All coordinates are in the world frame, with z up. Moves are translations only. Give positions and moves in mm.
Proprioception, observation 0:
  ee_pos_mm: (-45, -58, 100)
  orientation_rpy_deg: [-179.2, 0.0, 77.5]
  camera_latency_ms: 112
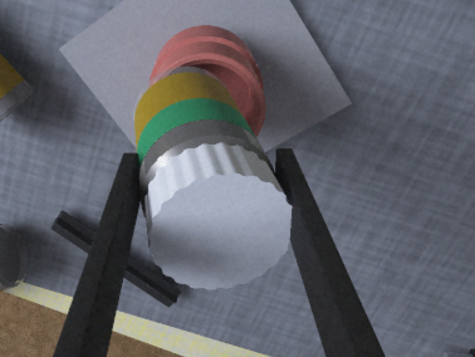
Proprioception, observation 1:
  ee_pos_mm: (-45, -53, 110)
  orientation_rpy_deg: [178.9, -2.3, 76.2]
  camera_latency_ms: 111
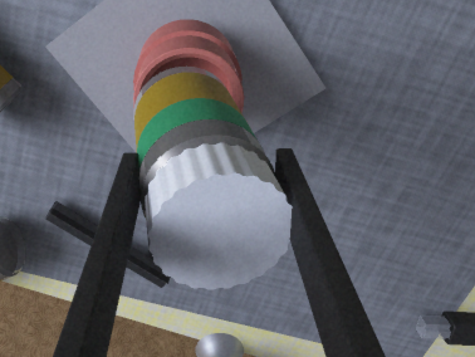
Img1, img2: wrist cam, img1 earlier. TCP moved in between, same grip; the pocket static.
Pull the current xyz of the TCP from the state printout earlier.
(-45, -53, 110)
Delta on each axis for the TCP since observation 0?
(0, 5, 10)
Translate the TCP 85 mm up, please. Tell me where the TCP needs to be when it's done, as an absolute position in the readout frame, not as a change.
(-45, -53, 195)
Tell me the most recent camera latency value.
111 ms
